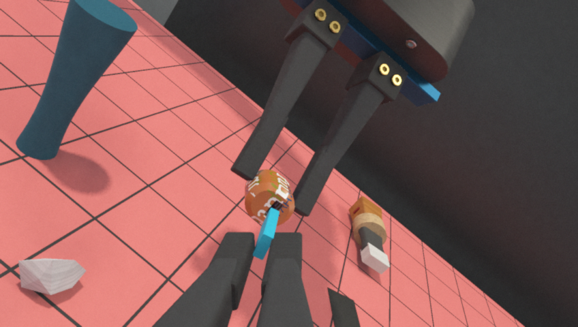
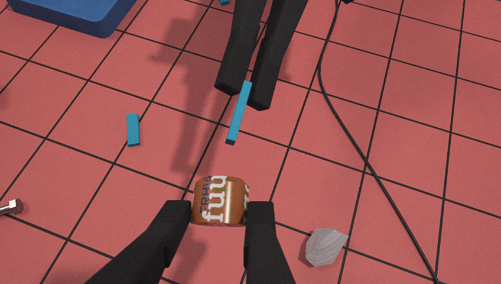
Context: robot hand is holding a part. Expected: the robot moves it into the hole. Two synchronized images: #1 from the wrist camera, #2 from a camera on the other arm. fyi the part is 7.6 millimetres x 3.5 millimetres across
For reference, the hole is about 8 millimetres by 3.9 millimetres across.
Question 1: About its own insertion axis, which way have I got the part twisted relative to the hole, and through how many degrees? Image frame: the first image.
Counterclockwise, through 14 degrees.

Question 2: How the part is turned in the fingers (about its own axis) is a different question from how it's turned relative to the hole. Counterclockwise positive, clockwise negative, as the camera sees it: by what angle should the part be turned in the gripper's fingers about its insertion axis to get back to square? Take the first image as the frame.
27°

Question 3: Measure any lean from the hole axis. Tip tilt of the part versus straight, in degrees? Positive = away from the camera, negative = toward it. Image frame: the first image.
+9°

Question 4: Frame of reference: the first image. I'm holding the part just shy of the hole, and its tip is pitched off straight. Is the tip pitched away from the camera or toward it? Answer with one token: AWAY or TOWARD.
AWAY

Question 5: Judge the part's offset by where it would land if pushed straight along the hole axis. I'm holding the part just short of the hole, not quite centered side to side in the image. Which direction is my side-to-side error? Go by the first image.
Leftward.

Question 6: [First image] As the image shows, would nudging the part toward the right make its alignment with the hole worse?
No

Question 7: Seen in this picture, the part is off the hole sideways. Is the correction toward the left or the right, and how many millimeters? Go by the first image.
Toward the right, 1.5 mm

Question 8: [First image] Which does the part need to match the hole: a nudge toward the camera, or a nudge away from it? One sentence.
It needs a nudge away from the camera.

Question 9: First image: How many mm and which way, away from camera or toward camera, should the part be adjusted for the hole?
4.0 mm away from the camera.

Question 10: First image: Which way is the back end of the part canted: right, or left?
It's canted left.

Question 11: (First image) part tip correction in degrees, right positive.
-8

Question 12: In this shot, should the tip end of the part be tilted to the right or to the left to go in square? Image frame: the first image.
It should be tilted to the left.
